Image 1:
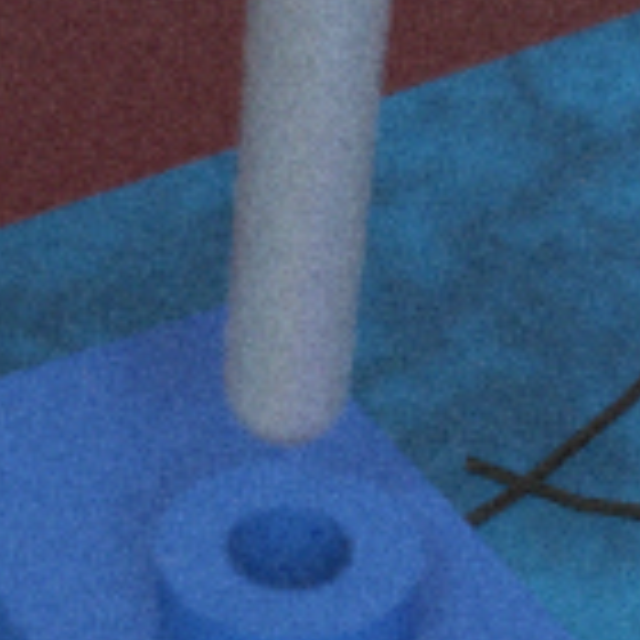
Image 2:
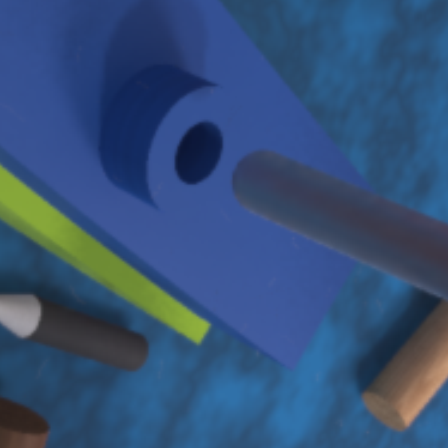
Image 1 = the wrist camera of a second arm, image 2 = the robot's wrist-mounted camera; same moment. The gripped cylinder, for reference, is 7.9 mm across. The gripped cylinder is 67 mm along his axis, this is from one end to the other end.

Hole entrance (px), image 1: [289, 548]
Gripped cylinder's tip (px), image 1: [282, 431]
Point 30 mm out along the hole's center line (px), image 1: [297, 145]
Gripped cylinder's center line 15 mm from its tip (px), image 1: [299, 232]
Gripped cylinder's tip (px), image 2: [240, 172]
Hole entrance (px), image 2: [199, 152]
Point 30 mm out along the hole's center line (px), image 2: [368, 233]
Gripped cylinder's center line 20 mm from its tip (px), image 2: [363, 225]
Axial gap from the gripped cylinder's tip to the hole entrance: 8.9 mm
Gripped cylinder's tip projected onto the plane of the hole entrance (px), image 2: [195, 150]
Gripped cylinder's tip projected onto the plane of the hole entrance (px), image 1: [280, 540]

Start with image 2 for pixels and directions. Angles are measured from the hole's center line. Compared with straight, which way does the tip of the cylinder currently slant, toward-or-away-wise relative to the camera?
Toward the camera

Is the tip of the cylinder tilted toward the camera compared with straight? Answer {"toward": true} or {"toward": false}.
{"toward": true}

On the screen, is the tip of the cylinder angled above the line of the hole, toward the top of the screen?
No

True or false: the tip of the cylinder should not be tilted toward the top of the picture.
False

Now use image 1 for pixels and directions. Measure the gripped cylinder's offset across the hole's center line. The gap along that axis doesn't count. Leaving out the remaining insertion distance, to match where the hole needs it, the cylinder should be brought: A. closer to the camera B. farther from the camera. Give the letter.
A

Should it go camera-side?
Yes.
